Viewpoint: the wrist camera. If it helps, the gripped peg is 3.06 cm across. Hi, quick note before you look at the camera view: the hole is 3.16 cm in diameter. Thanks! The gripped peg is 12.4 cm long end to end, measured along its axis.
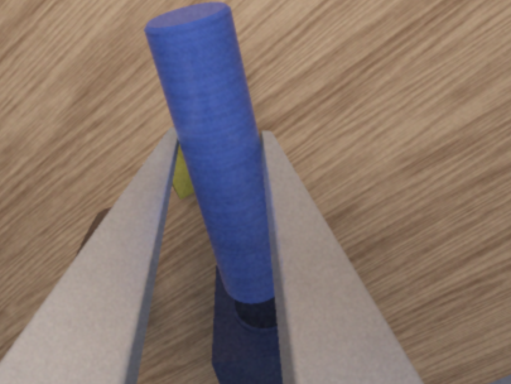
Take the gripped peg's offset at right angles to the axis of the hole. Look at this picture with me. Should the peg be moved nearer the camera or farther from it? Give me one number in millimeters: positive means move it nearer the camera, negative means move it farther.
-7.1 mm
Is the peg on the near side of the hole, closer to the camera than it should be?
Yes
